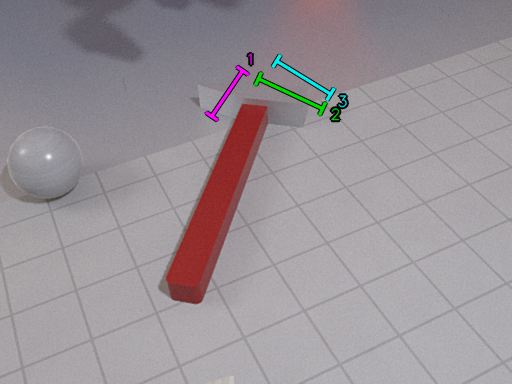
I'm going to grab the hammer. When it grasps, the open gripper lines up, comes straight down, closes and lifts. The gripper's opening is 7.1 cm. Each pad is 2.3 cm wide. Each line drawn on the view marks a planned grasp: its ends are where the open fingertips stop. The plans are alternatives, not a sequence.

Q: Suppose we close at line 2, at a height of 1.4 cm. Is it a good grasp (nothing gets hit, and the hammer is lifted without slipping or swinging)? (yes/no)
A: no

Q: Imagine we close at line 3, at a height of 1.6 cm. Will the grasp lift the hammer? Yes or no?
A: No
